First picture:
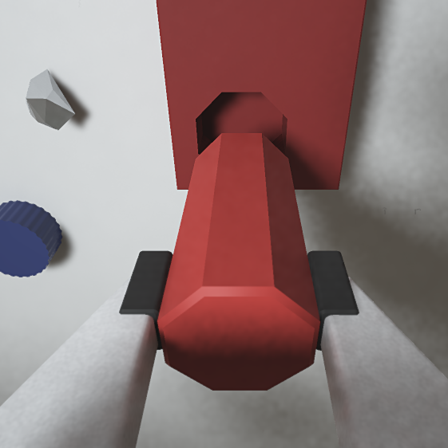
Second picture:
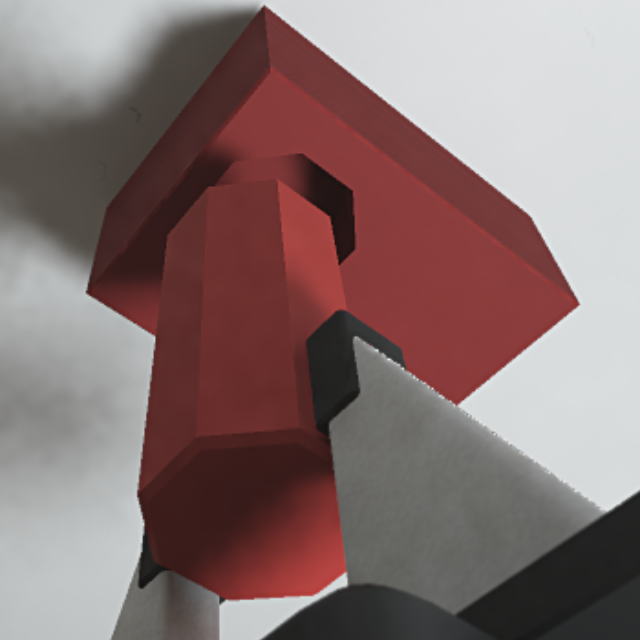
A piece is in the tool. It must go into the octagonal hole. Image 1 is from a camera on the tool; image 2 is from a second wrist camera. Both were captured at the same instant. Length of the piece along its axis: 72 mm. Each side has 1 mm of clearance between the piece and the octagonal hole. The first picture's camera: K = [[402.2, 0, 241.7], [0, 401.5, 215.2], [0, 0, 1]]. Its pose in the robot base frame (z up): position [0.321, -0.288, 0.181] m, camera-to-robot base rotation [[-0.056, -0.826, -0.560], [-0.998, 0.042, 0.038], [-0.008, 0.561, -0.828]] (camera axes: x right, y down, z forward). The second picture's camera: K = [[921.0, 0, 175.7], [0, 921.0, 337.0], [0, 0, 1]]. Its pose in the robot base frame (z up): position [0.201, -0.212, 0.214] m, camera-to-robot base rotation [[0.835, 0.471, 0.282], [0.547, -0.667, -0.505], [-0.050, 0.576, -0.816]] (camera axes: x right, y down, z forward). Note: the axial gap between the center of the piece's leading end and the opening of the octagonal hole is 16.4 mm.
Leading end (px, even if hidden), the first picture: (242, 173)
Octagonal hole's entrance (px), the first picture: (241, 136)
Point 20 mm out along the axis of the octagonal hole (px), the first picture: (241, 161)
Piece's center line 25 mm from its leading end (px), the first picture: (241, 214)
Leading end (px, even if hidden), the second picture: (251, 252)
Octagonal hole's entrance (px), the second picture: (275, 229)
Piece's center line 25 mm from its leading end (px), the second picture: (253, 324)
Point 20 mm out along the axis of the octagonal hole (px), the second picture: (279, 279)
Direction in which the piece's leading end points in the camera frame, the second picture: [0.05, -0.58, 0.82]
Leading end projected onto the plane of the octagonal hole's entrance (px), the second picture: (250, 212)
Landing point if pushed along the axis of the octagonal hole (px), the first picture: (242, 153)

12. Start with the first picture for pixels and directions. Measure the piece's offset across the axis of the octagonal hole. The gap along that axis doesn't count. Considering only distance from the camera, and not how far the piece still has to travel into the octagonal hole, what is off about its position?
It is too far from the camera

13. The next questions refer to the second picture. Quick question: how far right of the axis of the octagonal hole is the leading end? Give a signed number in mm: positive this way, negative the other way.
-5.1
